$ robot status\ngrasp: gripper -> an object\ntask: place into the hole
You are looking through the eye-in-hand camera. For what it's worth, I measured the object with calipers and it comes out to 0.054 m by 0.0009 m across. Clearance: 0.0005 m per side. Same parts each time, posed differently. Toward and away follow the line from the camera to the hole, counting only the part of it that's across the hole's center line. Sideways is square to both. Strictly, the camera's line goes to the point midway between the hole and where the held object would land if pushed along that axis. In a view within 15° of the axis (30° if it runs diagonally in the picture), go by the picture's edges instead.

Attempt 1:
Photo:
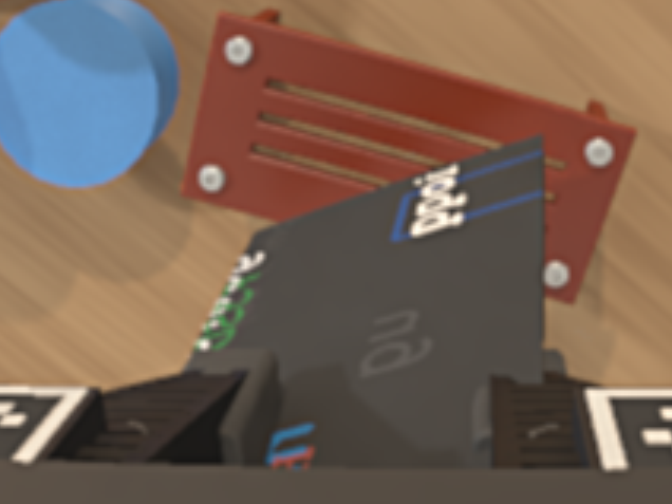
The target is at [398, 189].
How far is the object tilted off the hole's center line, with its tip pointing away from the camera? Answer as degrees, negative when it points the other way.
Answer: -7

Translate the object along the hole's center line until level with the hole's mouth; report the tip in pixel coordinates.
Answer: [398, 170]

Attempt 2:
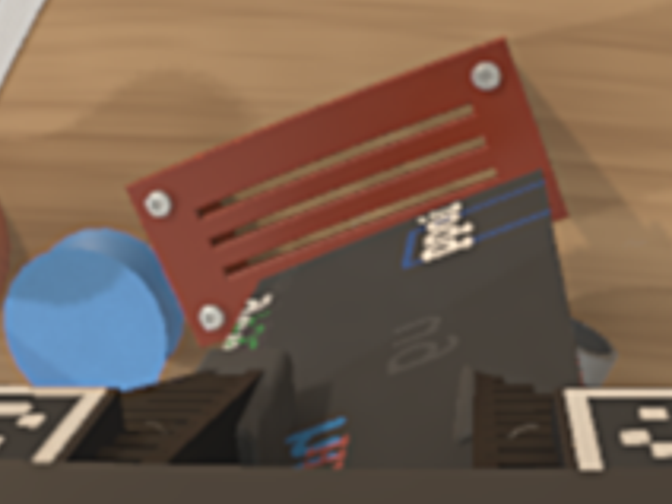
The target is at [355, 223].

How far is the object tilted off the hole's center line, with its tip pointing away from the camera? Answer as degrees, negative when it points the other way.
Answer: -3

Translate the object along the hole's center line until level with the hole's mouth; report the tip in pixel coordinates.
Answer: [400, 210]

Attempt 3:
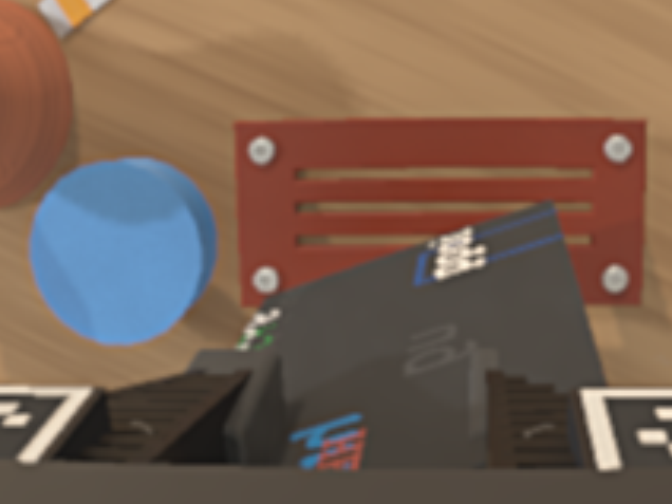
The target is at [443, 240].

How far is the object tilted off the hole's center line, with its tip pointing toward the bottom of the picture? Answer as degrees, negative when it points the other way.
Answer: -7

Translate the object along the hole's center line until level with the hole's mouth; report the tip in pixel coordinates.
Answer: [409, 240]

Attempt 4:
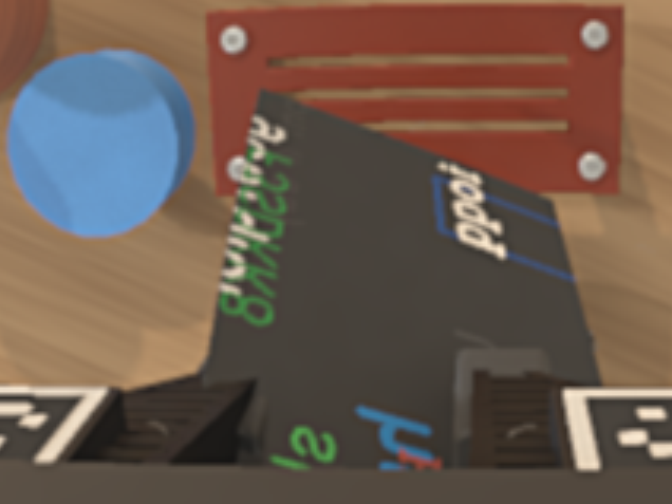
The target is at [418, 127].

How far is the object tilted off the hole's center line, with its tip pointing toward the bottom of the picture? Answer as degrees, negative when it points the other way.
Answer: -19

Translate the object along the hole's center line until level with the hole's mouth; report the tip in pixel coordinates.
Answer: [417, 129]

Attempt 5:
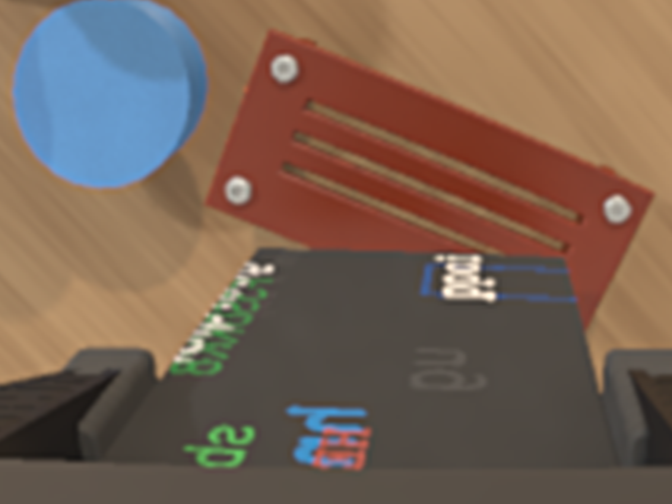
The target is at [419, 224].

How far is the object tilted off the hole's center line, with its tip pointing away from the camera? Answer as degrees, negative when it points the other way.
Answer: 0

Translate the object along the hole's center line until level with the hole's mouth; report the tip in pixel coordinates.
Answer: [414, 237]

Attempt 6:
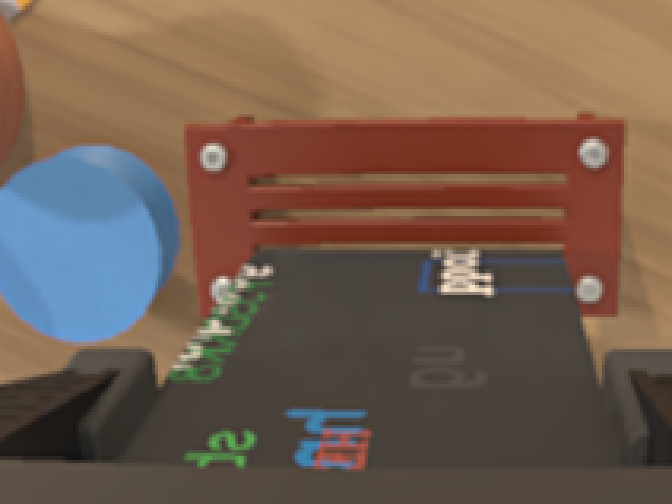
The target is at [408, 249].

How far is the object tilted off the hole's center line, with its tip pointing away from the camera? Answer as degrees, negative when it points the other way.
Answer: 0

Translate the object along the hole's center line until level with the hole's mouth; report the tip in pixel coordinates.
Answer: [408, 249]

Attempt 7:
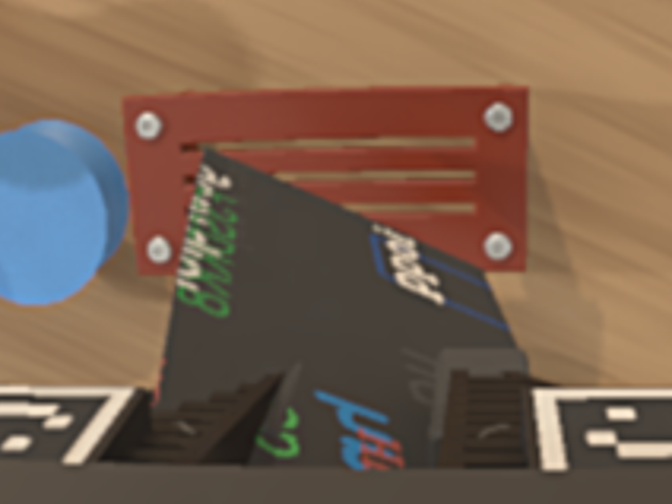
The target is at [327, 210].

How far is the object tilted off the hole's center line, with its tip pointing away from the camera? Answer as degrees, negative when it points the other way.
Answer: -1

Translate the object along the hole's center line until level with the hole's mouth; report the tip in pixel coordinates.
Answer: [357, 191]

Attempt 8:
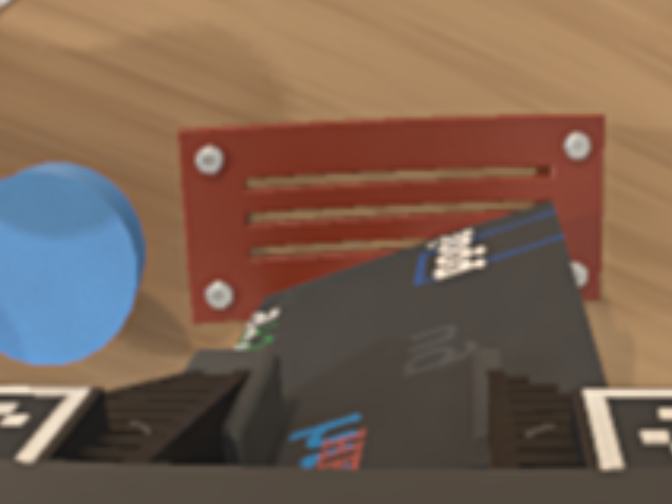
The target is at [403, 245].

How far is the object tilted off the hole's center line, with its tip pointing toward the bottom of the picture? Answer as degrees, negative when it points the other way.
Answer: -3

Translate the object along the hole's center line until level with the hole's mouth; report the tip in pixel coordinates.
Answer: [403, 244]
